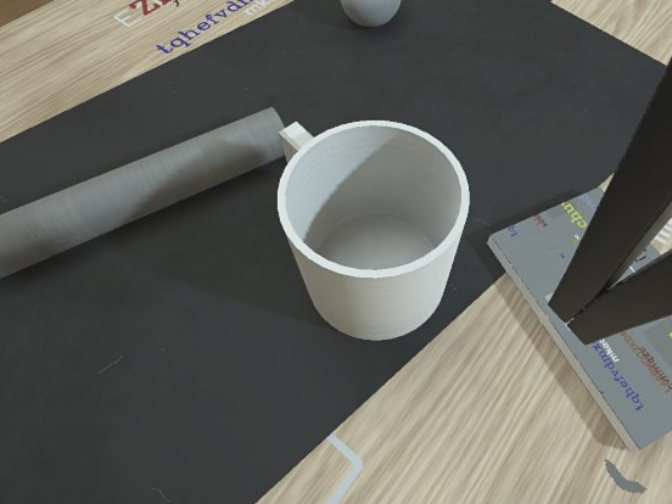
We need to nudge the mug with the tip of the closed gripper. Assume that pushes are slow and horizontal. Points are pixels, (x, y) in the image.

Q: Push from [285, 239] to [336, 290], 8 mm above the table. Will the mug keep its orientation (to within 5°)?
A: No
